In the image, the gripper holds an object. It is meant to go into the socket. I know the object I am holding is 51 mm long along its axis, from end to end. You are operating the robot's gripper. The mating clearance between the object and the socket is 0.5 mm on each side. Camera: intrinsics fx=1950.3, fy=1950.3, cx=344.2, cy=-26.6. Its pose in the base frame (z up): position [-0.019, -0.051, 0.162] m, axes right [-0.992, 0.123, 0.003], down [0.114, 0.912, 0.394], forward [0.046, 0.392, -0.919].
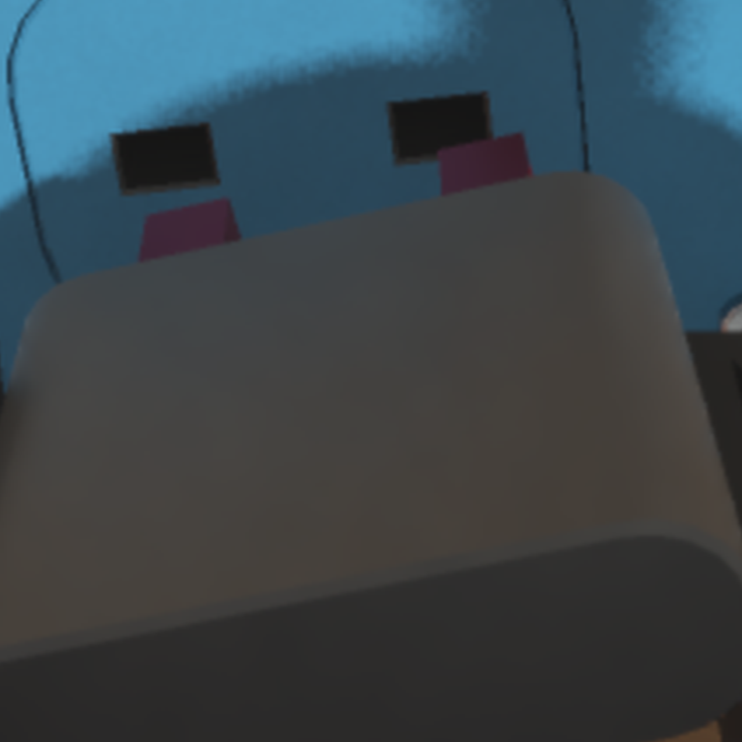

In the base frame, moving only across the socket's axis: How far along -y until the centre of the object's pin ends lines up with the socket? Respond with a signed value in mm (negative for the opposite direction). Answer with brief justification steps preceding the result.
Move right ≈ -2.9 mm, along [-0.99, 0.14, 0.00]
Move farther from the camera ≈ 1.9 mm, along [0.14, 0.99, 0.00]
y: -2.9 × 0.14 + 1.9 × 0.99 = 1.5 mm
Answer: -1.5
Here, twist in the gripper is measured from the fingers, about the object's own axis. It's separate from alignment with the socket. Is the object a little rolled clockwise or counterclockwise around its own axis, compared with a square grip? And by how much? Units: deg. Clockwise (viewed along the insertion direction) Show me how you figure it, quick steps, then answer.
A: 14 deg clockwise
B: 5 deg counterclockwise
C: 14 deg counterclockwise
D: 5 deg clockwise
Across its leading end, its midline runs from [154, 234] to [527, 151]
Square in the fingers, that would run from [146, 193] to [531, 193]
So it's rolled about 14° counterclockwise
Answer: C
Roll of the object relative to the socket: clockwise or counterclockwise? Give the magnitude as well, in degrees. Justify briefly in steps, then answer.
Across its leading end, its midline runs from [154, 234] to [527, 151]
Matched to the socket, that would run from [149, 214] to [531, 172]
So it's rolled about 7° counterclockwise
Answer: 7 deg counterclockwise
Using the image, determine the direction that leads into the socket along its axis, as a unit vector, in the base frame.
[0.00, 0.00, -1.00]
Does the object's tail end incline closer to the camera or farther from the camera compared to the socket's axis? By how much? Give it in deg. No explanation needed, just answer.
0 deg
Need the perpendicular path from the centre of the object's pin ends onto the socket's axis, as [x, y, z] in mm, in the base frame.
[3.1, 1.5, 0.0]
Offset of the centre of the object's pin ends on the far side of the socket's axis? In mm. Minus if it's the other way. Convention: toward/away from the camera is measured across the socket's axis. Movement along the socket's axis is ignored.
-1.9
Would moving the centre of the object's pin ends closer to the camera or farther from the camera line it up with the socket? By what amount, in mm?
1.9 mm farther
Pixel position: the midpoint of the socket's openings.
[302, 144]
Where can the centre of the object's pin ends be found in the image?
[339, 193]
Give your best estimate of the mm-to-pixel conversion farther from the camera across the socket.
11.2
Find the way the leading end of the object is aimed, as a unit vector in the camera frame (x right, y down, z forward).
[0.00, -0.39, 0.92]
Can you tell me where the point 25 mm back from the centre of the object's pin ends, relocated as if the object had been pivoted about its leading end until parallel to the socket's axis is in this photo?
[339, 395]
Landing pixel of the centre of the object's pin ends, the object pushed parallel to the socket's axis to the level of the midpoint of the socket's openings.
[339, 123]
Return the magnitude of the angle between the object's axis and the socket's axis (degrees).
0
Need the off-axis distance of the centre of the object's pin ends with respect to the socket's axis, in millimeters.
3.4
